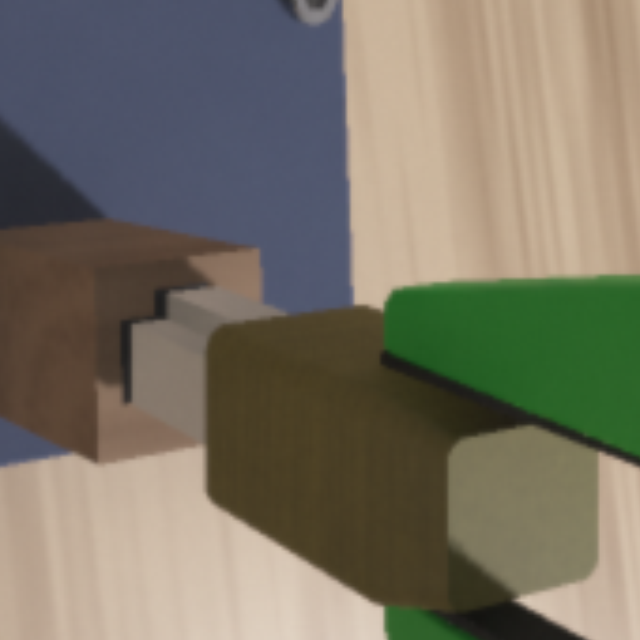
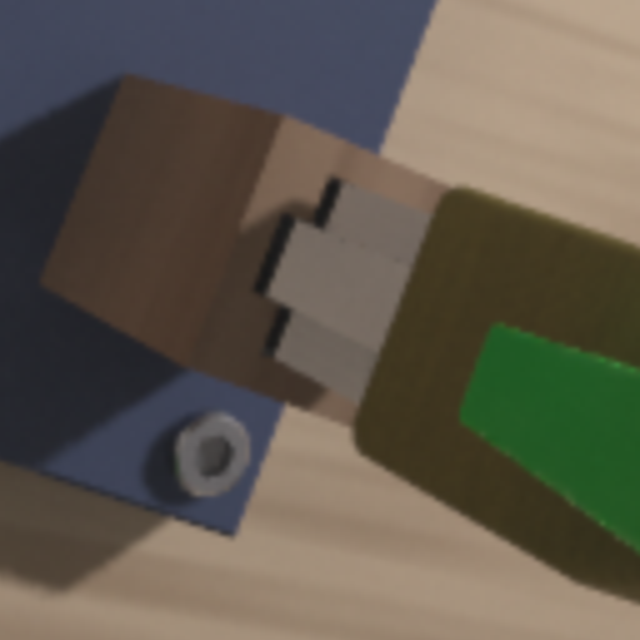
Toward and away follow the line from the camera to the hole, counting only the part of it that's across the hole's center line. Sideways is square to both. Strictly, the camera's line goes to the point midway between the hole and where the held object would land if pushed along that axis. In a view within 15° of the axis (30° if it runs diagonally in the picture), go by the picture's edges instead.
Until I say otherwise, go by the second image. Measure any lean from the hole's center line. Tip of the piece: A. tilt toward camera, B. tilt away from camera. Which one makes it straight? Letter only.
B
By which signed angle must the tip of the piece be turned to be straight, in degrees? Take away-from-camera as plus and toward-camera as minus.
+4°
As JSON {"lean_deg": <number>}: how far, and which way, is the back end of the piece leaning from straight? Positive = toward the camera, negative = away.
{"lean_deg": -4}
